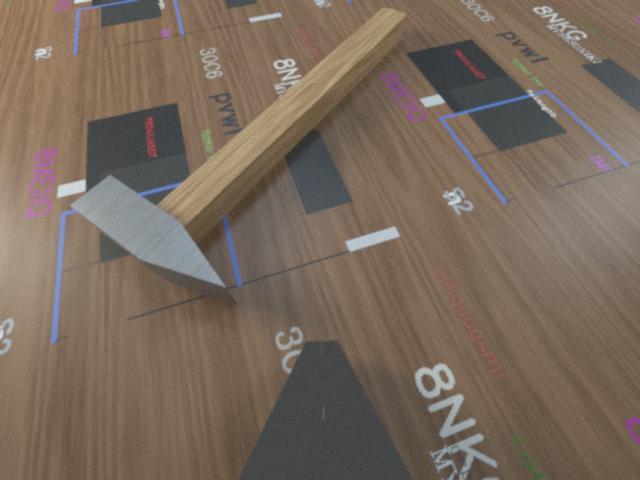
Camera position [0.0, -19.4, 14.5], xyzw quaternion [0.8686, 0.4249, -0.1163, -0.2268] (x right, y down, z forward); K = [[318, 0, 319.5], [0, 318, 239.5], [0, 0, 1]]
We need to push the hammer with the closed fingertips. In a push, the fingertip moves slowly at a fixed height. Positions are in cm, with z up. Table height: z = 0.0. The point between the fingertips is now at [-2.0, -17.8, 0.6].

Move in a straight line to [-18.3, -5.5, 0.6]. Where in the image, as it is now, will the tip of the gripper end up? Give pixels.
[318, 62]

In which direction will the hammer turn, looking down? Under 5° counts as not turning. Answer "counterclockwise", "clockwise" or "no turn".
counterclockwise
